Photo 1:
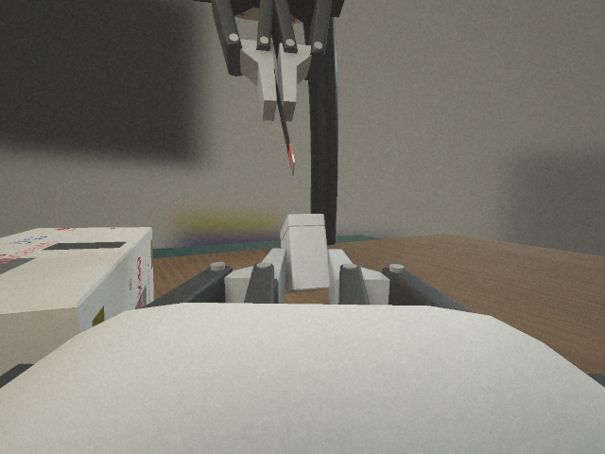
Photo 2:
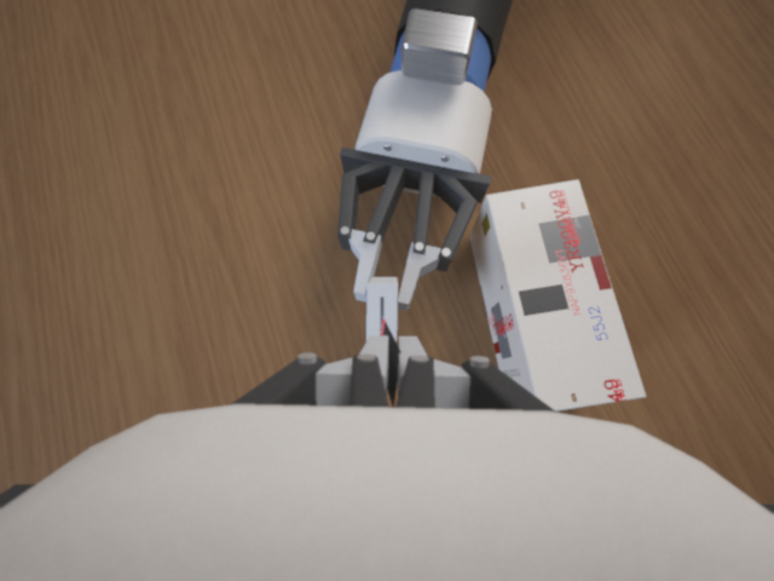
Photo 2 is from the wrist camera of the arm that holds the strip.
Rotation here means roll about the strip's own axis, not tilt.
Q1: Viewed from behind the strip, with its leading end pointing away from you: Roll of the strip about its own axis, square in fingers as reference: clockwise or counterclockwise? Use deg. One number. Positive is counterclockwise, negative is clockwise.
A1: -7

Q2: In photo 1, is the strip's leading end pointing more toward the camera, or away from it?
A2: toward

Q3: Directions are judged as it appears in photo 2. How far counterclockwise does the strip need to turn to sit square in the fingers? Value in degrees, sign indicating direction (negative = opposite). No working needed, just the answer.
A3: 7

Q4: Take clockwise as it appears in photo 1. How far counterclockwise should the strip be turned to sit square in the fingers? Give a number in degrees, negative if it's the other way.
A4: -7
